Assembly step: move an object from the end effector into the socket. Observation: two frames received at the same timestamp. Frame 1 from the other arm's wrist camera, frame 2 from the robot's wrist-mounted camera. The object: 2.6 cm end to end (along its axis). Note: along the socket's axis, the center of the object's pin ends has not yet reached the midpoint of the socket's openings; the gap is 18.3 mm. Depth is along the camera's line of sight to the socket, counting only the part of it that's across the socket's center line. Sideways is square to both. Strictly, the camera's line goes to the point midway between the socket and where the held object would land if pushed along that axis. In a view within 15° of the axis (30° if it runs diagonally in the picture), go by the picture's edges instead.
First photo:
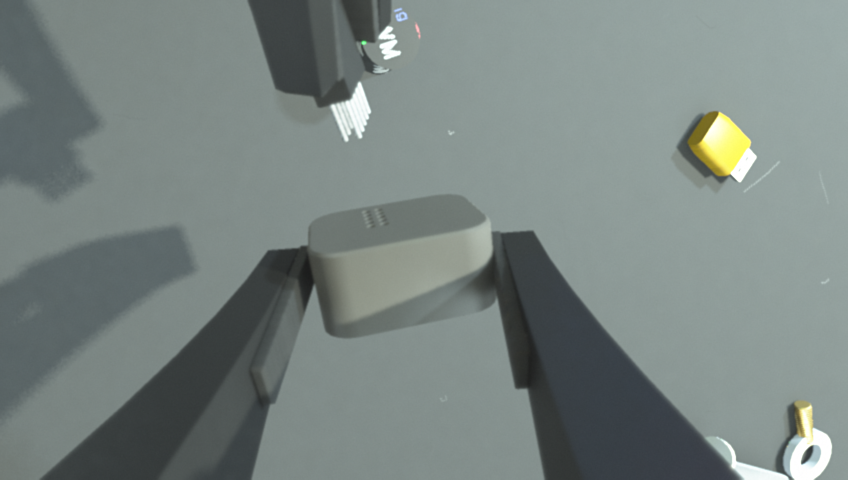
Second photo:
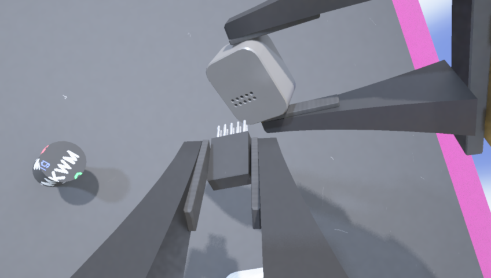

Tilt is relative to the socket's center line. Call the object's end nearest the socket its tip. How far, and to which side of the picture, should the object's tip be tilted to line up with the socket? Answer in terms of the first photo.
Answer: 11° to the left
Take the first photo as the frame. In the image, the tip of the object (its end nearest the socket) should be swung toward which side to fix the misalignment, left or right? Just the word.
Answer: left
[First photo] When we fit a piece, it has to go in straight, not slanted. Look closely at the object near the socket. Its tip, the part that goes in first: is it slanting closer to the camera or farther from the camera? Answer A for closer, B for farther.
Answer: B
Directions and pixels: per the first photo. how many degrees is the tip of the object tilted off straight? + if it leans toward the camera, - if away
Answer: -15°
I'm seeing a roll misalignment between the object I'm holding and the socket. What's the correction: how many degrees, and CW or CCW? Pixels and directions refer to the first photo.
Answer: 19° CCW
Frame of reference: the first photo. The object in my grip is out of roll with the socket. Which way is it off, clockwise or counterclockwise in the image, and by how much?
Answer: Clockwise, by 19°.
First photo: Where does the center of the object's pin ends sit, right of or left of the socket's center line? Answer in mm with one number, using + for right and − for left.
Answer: 0
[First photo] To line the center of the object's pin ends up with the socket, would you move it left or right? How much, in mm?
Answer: 0 mm
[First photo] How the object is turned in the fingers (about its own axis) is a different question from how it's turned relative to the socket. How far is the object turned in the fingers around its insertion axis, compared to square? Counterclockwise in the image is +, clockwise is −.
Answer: 12°
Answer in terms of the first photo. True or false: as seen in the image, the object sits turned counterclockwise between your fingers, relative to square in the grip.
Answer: True
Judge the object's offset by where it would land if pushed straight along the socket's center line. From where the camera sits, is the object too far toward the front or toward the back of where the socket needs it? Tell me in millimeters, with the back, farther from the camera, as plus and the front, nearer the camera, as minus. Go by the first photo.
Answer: -2 mm
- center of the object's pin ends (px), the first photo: (357, 125)
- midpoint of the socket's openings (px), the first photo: (374, 217)
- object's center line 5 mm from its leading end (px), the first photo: (347, 100)
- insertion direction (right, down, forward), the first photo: [0.12, 0.93, 0.34]
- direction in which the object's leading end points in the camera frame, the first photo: [0.27, 0.77, 0.58]
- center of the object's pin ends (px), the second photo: (232, 126)
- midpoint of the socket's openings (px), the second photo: (243, 99)
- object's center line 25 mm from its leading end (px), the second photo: (230, 178)
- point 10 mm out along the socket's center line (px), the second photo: (235, 113)
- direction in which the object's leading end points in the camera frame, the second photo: [0.00, -0.71, 0.71]
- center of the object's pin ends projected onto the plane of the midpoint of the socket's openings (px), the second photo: (247, 99)
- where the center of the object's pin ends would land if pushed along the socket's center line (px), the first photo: (373, 220)
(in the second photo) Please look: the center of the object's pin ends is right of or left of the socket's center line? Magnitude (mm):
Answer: right, 2 mm
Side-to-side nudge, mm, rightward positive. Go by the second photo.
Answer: -2 mm
